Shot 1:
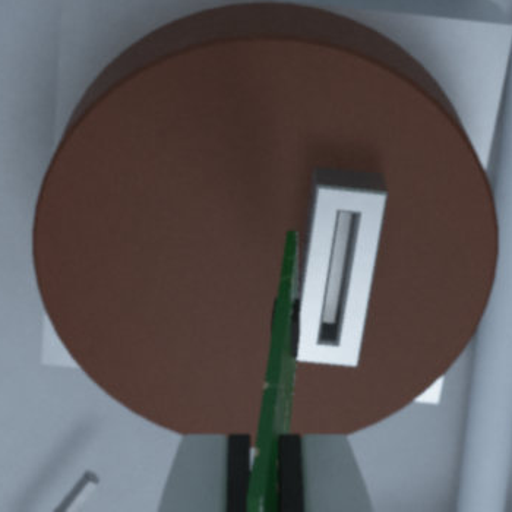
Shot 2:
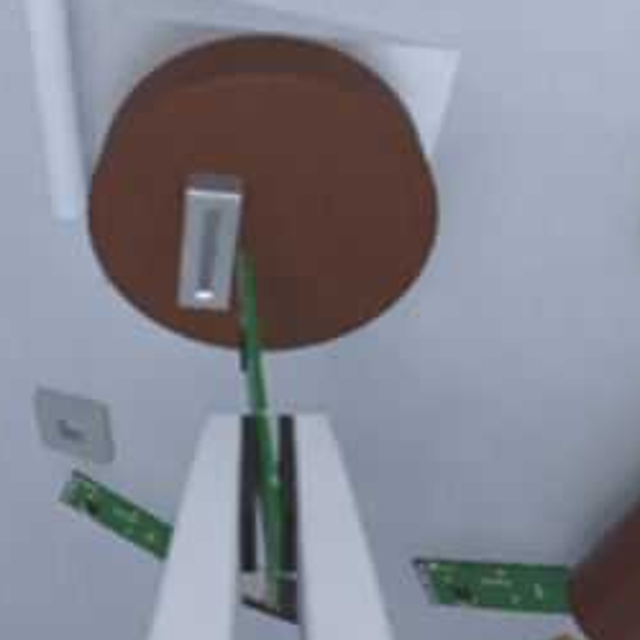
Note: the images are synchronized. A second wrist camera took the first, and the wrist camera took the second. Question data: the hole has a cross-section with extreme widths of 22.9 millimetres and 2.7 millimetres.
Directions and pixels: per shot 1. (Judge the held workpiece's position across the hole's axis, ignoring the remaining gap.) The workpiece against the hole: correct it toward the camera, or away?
away
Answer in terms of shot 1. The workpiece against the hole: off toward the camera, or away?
toward the camera
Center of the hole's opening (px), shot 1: (338, 279)
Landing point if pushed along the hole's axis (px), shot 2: (244, 262)
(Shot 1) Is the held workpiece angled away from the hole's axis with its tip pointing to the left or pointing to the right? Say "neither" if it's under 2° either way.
Right
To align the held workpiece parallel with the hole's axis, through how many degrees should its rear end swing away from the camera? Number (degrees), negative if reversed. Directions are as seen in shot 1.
1.4
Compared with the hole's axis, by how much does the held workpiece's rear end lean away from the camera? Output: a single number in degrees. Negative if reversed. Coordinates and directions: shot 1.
-1.4
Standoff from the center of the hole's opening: 0.008 m
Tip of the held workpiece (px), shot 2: (243, 290)
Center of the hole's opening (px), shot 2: (208, 254)
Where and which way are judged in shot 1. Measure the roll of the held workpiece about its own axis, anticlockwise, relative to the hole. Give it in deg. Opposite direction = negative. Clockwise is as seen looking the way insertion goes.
6.8
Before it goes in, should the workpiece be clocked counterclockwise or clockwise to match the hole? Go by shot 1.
clockwise
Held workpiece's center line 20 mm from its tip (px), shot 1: (282, 376)
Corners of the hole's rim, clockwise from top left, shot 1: (340, 213), (357, 214), (336, 343), (319, 342)
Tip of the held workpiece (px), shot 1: (292, 296)
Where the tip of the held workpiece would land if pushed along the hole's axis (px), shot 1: (290, 268)
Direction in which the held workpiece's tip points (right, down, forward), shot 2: [-0.09, -0.56, 0.83]
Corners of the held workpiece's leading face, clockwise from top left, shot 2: (238, 248), (247, 248), (248, 328), (240, 328)
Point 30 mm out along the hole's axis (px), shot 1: (355, 400)
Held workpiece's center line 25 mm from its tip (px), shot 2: (255, 391)
